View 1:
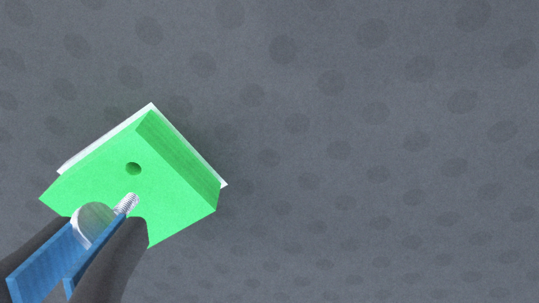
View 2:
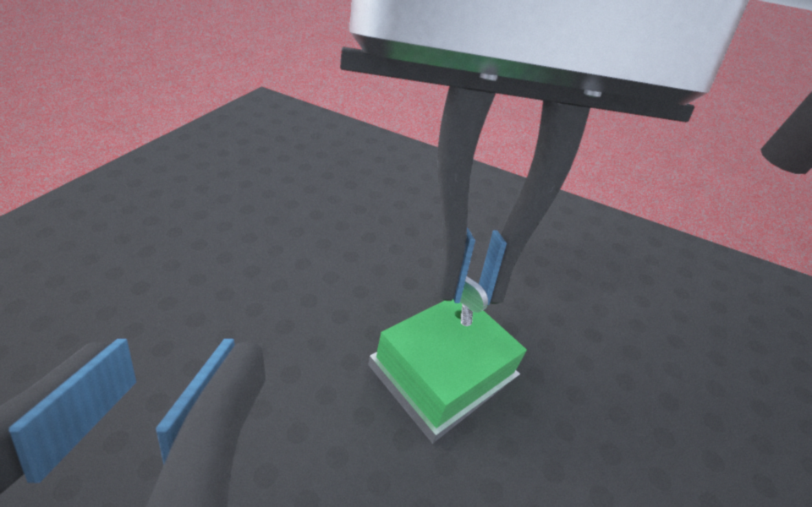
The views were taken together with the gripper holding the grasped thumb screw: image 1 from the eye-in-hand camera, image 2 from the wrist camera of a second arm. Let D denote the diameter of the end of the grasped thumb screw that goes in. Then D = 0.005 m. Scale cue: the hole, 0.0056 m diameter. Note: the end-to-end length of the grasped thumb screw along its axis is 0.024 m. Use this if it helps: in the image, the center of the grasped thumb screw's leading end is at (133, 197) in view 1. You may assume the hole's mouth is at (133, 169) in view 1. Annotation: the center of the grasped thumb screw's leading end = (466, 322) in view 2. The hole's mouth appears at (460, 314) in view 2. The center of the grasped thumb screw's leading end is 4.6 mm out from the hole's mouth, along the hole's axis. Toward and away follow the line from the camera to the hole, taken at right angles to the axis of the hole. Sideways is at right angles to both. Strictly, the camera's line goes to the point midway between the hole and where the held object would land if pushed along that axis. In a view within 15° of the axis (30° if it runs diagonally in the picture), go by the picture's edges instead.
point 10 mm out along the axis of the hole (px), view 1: (122, 186)
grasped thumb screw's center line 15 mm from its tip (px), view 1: (106, 225)
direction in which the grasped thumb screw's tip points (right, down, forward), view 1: [0.19, -0.45, 0.87]
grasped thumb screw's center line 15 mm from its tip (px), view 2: (468, 297)
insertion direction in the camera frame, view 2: [-0.18, 0.76, 0.62]
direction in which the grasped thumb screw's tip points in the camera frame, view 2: [0.02, 0.81, 0.59]
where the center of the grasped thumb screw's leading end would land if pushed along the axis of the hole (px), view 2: (463, 329)
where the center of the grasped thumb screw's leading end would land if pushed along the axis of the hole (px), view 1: (138, 189)
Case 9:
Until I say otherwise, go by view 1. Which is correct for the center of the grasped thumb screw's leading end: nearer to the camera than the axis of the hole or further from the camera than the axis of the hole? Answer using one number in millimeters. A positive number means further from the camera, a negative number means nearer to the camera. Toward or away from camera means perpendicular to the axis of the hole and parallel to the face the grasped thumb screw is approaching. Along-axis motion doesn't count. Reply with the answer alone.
7
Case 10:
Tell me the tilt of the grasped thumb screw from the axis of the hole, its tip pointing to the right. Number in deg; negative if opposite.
11
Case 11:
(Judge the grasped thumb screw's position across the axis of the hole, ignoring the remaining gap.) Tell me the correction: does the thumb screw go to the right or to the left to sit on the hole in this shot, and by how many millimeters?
To the left, 5 millimeters
